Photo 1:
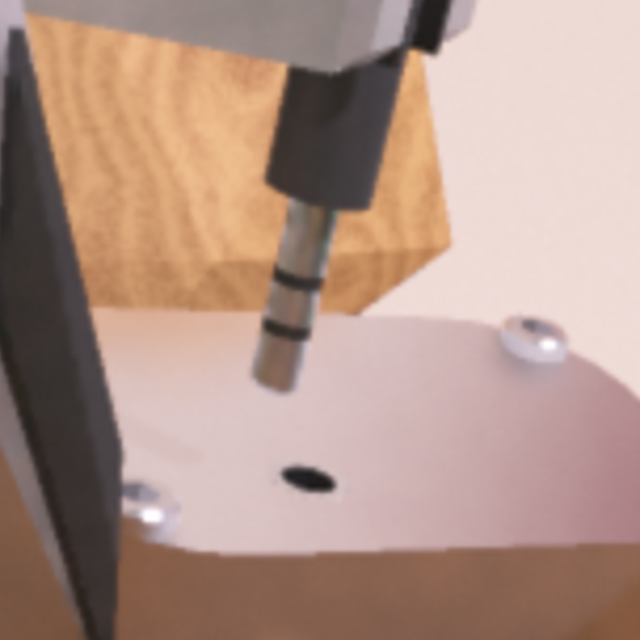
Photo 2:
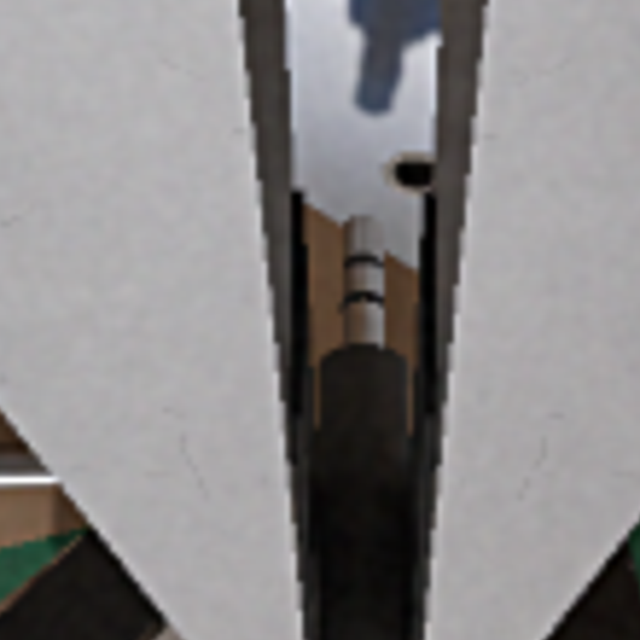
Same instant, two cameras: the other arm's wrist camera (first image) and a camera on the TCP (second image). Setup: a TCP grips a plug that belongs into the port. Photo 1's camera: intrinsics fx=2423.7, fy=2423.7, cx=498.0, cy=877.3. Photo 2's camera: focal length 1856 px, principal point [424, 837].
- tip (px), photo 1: [272, 388]
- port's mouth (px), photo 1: [308, 480]
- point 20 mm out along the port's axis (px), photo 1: [369, 218]
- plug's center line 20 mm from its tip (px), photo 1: [338, 103]
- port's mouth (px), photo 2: [417, 174]
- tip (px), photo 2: [363, 223]
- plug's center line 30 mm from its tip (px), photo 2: [364, 549]
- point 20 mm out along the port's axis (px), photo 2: [397, 379]
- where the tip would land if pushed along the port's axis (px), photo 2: [371, 148]
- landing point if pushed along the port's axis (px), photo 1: [251, 483]
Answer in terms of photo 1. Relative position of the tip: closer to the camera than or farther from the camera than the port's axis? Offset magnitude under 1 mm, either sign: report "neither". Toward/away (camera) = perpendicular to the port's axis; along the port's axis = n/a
closer
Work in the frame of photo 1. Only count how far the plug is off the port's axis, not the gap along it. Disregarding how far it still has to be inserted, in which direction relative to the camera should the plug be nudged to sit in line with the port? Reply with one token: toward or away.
away
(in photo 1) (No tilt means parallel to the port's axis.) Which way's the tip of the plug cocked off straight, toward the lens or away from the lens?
Toward
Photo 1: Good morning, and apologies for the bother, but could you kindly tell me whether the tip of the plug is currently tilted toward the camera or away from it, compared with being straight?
Toward
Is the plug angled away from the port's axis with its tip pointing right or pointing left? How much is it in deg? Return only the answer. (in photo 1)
0°
